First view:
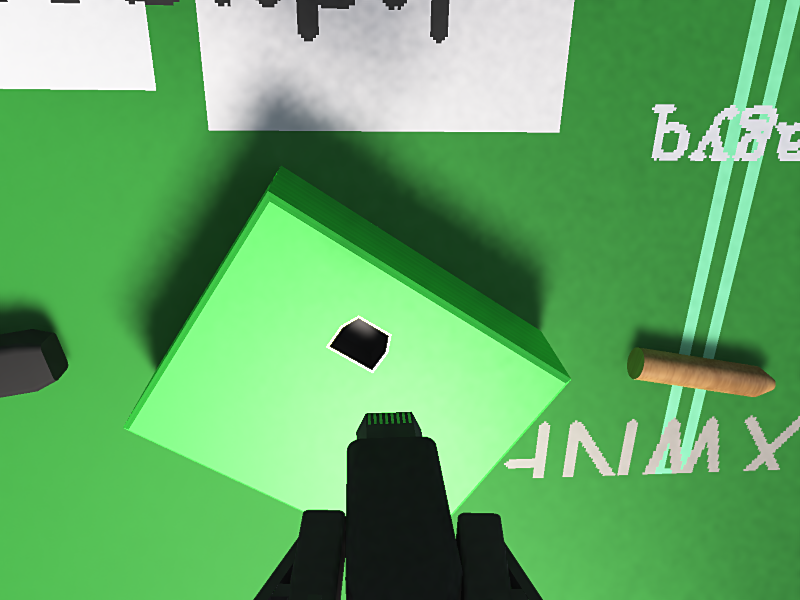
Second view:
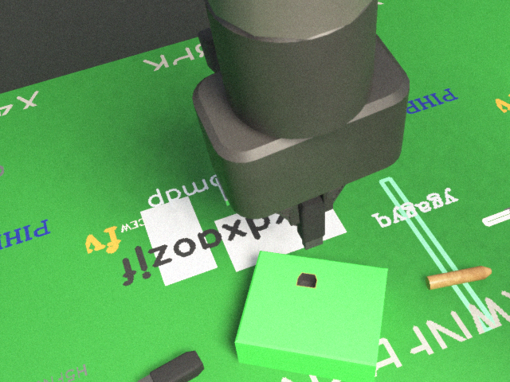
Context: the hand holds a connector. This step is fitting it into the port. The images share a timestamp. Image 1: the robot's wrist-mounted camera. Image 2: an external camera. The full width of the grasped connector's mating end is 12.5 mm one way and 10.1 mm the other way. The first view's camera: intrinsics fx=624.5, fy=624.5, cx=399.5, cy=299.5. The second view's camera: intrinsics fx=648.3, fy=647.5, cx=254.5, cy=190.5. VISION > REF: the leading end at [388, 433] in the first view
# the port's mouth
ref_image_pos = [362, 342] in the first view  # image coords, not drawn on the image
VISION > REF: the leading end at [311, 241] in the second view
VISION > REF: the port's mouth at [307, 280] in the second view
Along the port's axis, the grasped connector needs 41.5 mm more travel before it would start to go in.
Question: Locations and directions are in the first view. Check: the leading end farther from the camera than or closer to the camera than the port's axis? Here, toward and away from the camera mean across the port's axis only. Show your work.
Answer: The first view: leading end at [388, 433], port at [362, 342]
The second view: leading end at [311, 241], port at [307, 280]
Let g be the gap along the axis, d the offset away from the first view's camera, and s the offset to the right in the first view
s ≈ 4.5 mm
In the first view it looks 17.8 mm out along the axis: 0.46 g + 0.89 d - 0.03 s = 17.8
In the second view it looks 25.3 mm out along the axis: 0.55 g - 0.76 d + 0.36 s = 25.3
Solving: g = 41.4 mm, d = -1.2 mm
So: closer
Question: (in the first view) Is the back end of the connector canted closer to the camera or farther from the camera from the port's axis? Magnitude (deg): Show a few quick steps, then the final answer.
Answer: If it were straight, the connector would be seen about 36° from end-on
It's seen about 36° from end-on
Its back end leans 36 - 36 = 0°
So: 0 degrees
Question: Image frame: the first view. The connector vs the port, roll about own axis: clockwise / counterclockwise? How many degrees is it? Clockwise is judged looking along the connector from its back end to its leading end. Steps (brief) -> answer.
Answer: Across its leading end, its midline runs from [356, 435] to [421, 432]
Matched to the port, that would run from [361, 419] to [415, 447]
So it's rolled about 34° counterclockwise
So: counterclockwise, 34 degrees
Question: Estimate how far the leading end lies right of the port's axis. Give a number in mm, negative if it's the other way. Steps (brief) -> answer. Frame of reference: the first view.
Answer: Leading end at [388, 433], port at [362, 342]
Gap along the axis ≈ 41.5 mm
Pushed straight in, it lands at [379, 337]
Its miss has a component of 17.8 px right
Scale that way ≈ 3.94 px/mm
Offset = 17.8 / 3.94 = 4.5 mm
So: 4.5
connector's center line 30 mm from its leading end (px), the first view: [399, 552]
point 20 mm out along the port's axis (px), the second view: [306, 264]
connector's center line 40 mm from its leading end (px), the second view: [310, 202]
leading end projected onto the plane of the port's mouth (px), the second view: [312, 276]
